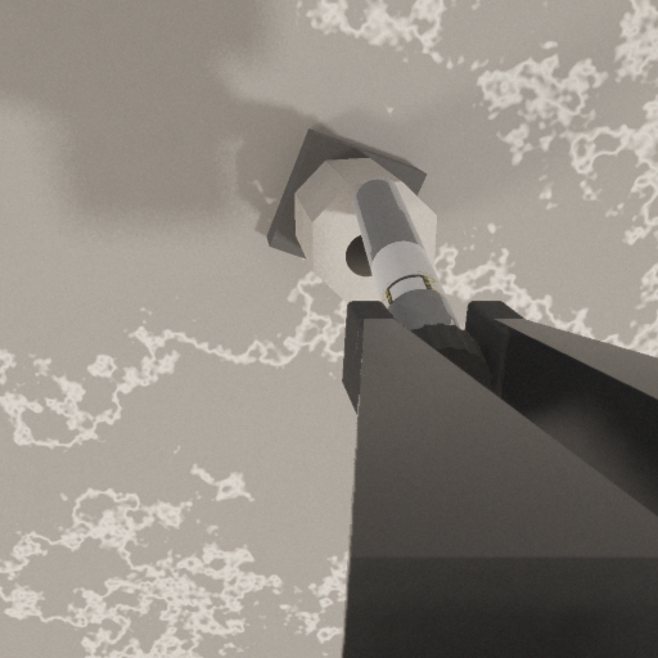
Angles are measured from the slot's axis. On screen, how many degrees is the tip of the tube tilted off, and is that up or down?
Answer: 9°, up

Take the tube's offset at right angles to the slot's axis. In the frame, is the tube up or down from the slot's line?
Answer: It's up from the line in the frame.

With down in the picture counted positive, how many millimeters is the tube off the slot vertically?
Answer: -20.8 mm

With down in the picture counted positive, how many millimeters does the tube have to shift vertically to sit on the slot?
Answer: 20.8 mm

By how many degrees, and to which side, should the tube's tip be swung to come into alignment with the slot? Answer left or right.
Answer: 4 degrees, left

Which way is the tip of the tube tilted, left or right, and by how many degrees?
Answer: Right, 4 degrees

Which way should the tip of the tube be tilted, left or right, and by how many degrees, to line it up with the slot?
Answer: Left, 4 degrees
